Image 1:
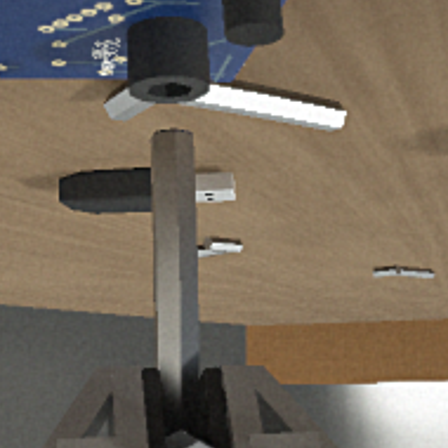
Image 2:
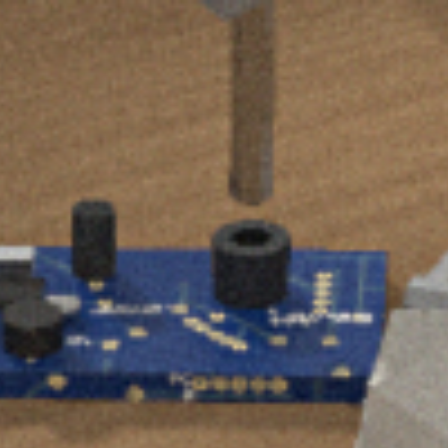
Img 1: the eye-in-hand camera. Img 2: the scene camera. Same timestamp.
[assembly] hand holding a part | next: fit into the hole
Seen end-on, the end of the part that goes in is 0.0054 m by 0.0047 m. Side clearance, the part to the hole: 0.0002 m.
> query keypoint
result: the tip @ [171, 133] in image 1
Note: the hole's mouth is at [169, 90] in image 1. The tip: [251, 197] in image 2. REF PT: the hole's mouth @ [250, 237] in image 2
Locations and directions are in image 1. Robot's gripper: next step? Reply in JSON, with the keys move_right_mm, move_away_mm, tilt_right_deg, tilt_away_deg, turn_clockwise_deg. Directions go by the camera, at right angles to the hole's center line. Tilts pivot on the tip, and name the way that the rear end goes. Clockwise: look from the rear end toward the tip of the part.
{"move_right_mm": 0.0, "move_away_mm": 0.0, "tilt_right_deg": 0, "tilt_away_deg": -1, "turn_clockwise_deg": 0}
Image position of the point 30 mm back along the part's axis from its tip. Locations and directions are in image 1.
[176, 396]
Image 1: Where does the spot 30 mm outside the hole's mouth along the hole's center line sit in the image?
[175, 348]
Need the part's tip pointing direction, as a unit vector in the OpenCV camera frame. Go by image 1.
[0.00, -1.00, 0.08]
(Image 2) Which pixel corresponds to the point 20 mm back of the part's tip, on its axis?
[253, 43]
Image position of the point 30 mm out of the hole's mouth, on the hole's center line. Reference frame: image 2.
[251, 6]
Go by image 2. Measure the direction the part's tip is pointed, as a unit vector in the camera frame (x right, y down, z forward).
[0.05, 0.78, 0.62]
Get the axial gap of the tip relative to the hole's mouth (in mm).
5.4 mm
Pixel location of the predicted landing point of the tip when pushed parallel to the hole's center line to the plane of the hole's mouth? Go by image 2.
[250, 237]
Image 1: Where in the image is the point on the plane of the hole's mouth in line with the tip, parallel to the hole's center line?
[169, 90]
